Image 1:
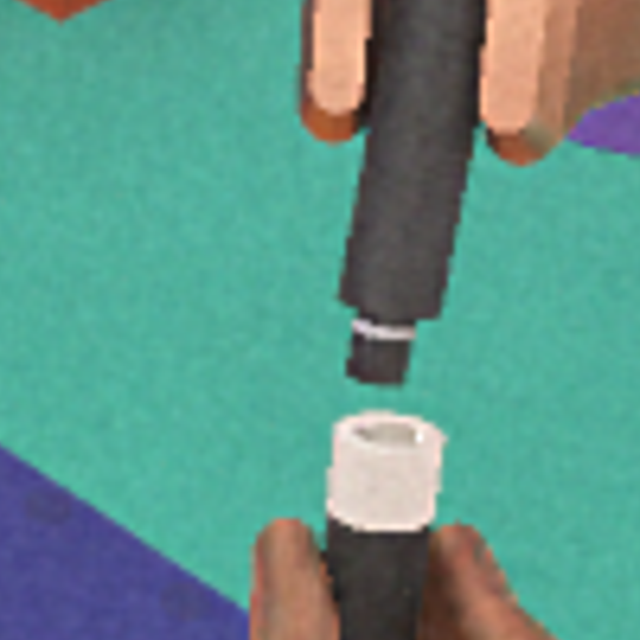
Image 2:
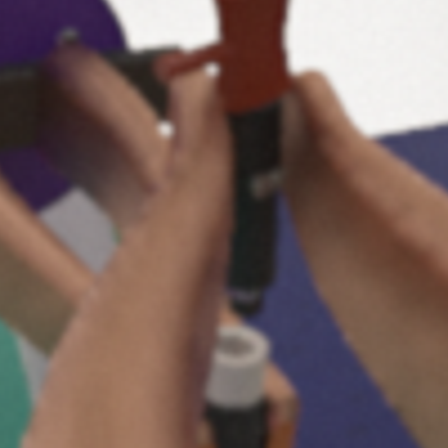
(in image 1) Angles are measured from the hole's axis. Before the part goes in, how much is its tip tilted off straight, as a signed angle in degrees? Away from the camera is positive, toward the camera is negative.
-6.4°

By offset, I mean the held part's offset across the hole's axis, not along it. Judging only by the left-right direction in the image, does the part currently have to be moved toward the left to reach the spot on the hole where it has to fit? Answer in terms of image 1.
No

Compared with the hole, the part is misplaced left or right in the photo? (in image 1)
Left

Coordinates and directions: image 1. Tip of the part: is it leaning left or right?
Left.
